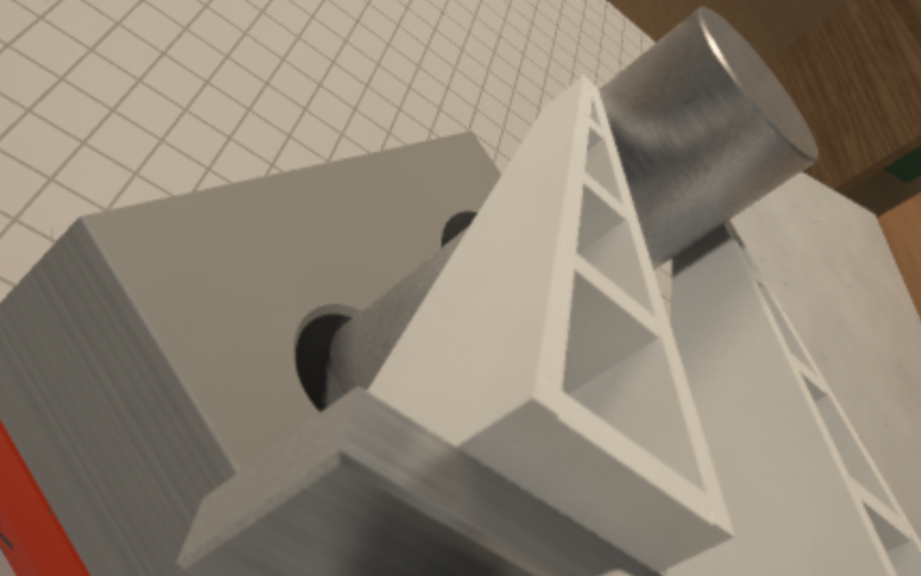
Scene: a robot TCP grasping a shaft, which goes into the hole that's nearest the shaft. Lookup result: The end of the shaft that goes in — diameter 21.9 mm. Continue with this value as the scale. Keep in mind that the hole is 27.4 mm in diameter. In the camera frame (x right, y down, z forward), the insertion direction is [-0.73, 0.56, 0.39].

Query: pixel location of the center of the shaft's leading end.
(367, 371)
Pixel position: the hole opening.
(355, 368)
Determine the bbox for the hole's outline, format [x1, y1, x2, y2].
[299, 310, 406, 430]
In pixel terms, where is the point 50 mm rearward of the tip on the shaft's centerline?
(535, 248)
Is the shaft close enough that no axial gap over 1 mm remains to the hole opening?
Yes
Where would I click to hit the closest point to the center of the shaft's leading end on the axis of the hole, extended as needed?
(356, 367)
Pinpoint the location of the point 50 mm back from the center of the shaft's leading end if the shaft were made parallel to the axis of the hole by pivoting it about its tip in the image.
(536, 248)
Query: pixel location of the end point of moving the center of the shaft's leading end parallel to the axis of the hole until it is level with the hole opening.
(367, 372)
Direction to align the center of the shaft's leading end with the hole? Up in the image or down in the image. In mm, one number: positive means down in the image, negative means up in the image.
-2
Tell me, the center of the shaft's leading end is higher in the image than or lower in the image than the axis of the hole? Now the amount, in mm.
Lower, 2 mm
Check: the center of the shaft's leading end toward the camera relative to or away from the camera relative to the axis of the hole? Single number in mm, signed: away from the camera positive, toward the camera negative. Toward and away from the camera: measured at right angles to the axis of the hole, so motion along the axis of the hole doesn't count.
2
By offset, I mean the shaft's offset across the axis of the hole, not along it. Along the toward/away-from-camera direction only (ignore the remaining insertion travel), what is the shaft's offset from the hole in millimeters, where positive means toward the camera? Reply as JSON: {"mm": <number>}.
{"mm": -2}
